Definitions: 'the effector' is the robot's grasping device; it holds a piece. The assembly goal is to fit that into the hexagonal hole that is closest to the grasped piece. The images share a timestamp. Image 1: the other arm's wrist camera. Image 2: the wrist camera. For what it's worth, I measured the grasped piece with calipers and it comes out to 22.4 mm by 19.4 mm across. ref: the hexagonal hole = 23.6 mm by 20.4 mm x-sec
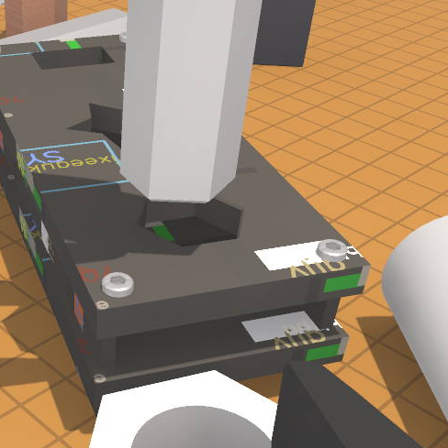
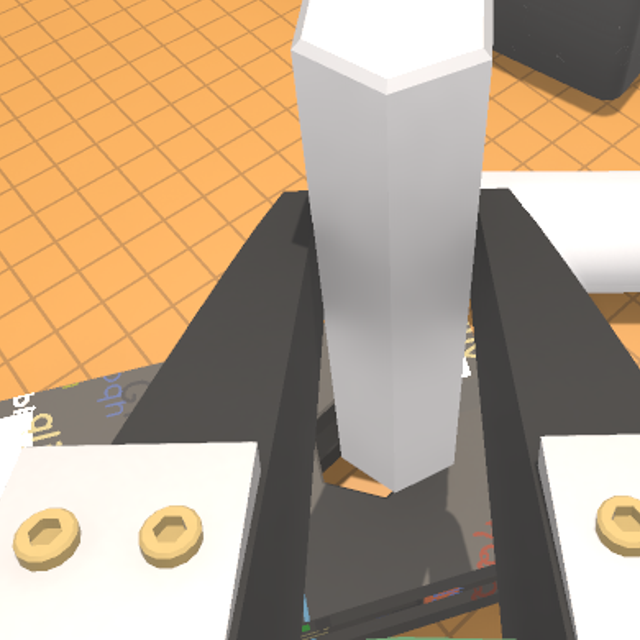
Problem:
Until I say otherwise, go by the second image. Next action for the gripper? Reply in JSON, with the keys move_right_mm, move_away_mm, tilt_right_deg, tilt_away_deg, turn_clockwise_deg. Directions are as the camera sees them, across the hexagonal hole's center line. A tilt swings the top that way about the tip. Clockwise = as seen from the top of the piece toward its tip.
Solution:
{"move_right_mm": -5.5, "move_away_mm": 4.8, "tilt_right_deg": 0, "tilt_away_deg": 0, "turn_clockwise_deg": -20}
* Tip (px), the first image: (176, 179)
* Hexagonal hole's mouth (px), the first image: (190, 215)
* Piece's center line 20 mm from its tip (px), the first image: (186, 79)
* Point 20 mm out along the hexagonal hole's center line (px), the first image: (201, 127)
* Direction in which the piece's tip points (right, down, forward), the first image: [0.00, 0.77, 0.64]
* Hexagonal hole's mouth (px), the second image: (370, 437)
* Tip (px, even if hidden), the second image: (400, 432)
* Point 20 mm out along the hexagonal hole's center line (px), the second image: (367, 386)
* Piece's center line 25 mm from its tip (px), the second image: (399, 361)
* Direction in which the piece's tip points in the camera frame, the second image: [-0.01, 0.68, 0.74]
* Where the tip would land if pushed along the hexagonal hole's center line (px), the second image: (400, 460)
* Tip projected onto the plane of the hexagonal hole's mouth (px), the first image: (171, 230)
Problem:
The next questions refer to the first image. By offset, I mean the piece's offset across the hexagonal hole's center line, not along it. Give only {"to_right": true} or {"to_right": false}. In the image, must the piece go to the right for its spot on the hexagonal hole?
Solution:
{"to_right": true}
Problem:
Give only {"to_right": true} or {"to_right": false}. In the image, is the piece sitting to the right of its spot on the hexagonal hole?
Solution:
{"to_right": false}
